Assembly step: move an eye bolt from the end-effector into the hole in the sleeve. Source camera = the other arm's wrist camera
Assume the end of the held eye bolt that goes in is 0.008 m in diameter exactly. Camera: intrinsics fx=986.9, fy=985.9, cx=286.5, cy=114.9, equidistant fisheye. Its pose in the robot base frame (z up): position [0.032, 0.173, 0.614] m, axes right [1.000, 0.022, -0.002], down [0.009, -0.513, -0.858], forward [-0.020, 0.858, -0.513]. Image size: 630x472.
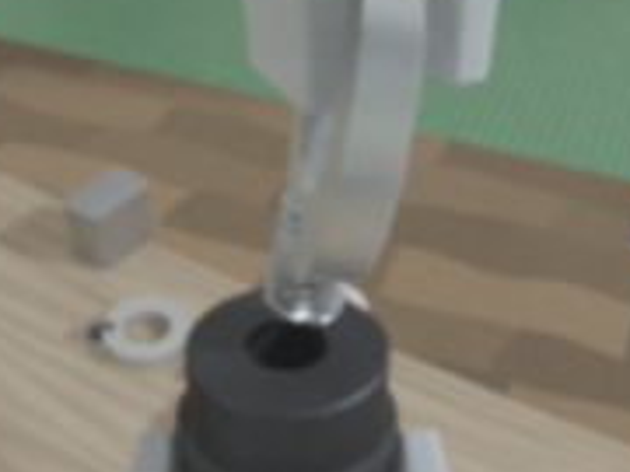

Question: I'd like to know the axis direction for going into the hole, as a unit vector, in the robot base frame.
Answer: [0.00, -0.08, -1.00]
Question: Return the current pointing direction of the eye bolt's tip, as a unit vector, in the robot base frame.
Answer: [-0.17, -0.15, -0.98]
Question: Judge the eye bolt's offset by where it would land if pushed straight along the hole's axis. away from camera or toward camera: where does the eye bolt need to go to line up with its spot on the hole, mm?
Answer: toward camera, 1.5 mm
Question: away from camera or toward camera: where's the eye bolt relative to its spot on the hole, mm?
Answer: away from camera, 1.5 mm
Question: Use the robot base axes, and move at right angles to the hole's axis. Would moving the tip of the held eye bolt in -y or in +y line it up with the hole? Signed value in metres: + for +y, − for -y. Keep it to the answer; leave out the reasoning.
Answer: -0.0015
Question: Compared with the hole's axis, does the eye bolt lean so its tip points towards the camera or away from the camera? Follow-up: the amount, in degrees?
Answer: towards, 4°
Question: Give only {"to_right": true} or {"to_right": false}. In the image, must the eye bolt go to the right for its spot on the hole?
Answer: {"to_right": false}
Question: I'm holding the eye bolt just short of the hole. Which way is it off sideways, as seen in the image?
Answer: Right.
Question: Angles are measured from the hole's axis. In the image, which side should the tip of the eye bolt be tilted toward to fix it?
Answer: Right
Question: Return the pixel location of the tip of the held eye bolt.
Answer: x=302, y=301
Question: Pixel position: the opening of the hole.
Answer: x=286, y=344
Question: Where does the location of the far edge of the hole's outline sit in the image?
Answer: x=287, y=318
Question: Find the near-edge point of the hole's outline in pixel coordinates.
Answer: x=286, y=371
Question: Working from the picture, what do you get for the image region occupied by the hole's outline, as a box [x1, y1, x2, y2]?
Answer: [245, 319, 328, 371]
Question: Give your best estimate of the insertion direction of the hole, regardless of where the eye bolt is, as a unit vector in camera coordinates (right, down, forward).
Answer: [0.00, 0.90, 0.44]
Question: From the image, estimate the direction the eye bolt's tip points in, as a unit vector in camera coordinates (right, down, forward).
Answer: [-0.17, 0.91, 0.38]
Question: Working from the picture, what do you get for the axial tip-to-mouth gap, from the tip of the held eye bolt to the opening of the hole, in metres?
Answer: 0.0042 m
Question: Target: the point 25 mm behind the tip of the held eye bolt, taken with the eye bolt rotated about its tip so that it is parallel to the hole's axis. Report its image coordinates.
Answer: x=305, y=68
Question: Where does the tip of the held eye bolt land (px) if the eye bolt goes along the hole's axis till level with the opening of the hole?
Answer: x=302, y=335
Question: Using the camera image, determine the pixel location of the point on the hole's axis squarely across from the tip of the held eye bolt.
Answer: x=286, y=310
